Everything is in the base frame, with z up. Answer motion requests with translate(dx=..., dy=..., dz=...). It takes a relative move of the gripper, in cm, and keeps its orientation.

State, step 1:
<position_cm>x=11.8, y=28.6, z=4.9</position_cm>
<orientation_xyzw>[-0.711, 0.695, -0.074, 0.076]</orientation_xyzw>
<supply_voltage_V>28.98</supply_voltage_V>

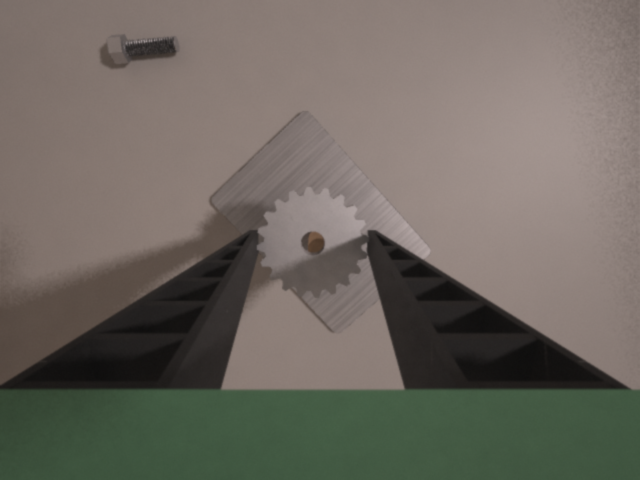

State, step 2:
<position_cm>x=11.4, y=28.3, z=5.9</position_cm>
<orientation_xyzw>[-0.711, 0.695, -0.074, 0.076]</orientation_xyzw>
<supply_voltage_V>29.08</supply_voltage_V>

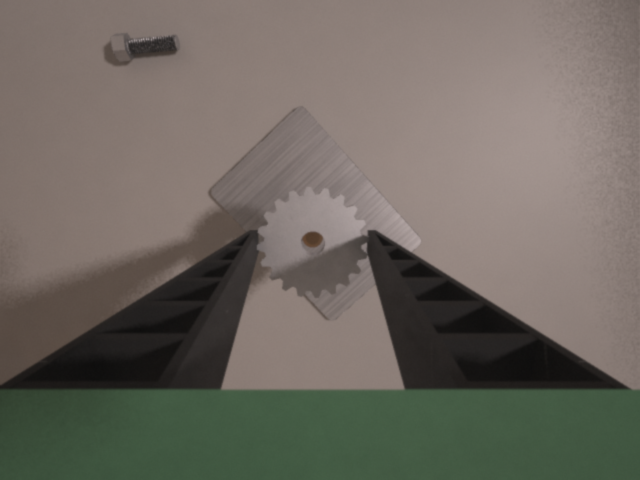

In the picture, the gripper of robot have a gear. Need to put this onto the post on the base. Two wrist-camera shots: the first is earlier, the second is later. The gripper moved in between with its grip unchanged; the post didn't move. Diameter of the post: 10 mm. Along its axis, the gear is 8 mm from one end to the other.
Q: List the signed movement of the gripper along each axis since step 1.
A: x=-0.4, y=-0.3, z=1.0
